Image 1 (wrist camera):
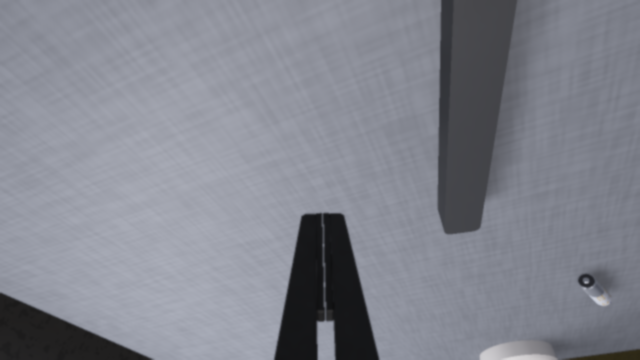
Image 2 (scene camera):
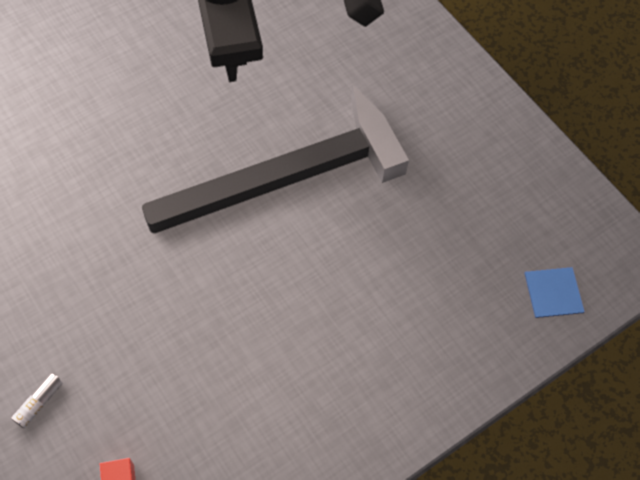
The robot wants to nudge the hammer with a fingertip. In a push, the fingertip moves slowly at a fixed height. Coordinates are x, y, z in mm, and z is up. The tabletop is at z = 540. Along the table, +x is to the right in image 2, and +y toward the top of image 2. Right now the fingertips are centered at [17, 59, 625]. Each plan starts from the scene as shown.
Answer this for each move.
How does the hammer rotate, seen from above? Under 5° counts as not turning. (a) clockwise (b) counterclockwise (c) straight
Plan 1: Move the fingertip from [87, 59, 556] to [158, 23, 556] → b
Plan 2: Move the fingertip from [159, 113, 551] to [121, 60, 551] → b
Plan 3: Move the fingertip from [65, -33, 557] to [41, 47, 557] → a
